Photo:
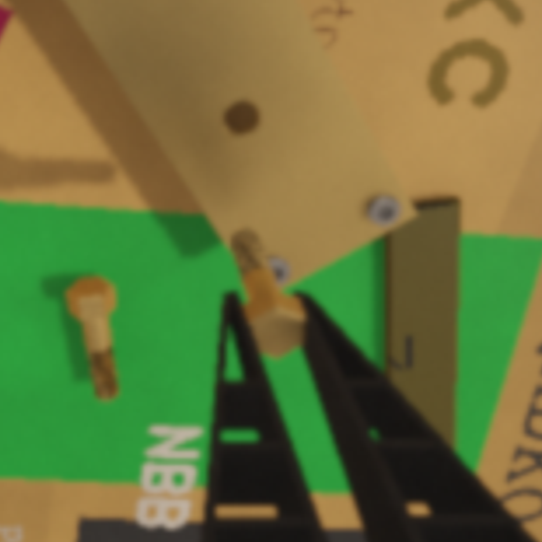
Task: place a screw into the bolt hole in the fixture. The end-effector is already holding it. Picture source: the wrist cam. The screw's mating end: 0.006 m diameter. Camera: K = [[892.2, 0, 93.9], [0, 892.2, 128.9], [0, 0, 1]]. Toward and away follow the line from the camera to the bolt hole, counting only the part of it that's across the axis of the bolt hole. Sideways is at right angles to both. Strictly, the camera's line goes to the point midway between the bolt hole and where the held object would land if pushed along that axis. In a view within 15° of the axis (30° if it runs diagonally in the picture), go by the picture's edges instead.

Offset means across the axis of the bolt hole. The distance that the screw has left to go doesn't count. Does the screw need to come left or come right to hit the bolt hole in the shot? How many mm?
Right, 10 mm
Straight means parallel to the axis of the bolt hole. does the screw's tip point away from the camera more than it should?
no
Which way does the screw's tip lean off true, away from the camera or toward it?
Toward
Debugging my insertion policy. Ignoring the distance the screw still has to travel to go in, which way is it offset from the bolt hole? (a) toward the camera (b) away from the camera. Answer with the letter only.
b
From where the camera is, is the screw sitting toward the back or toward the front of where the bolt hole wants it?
back
